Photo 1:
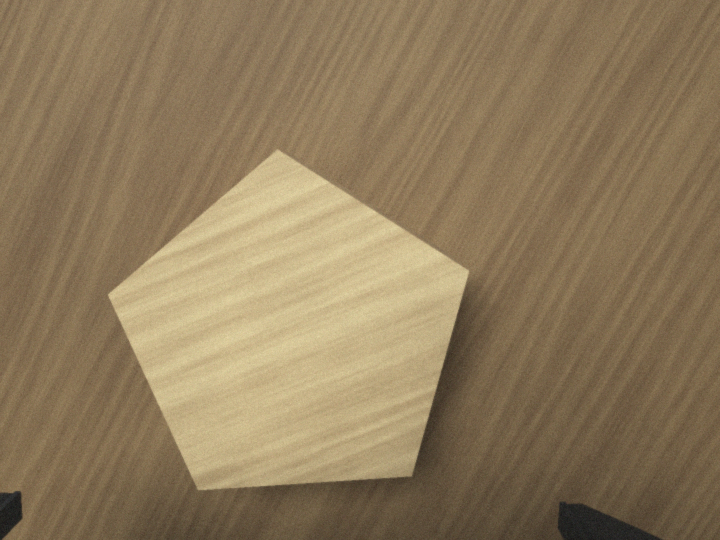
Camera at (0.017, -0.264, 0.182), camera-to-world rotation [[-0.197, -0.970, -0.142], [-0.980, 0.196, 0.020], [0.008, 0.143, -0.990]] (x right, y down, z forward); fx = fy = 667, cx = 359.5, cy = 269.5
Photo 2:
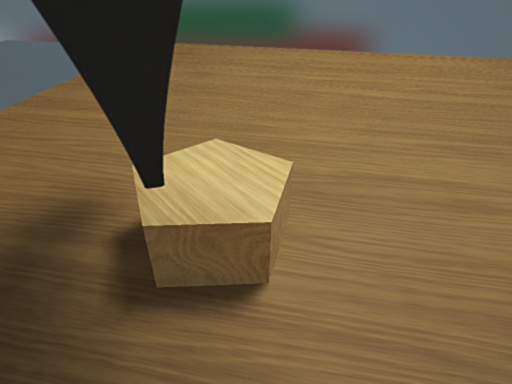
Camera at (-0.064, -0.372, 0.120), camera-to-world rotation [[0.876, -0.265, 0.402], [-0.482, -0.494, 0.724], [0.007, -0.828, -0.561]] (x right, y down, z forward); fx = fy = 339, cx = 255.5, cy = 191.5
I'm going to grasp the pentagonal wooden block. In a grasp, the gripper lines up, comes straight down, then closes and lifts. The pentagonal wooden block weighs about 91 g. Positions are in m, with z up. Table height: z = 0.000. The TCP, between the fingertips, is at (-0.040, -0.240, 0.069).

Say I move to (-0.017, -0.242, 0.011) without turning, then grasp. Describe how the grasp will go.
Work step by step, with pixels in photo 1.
Open fingertips: (114, 316) and (486, 324)
Their height above the table: 0.011 m
Way in: clear.
The fingers overlap it by 0.024 m from their tips.
Width at the pads: 0.073 m
Once gripped, the pads press on it about 20° from head-on.
Weight: about 91 g
Center of mass: (299, 322), 0.003 m horizontally from the middle of where it's gripped
The pads can hold that.
Answer: It's held firmly, and lifts cleanly.
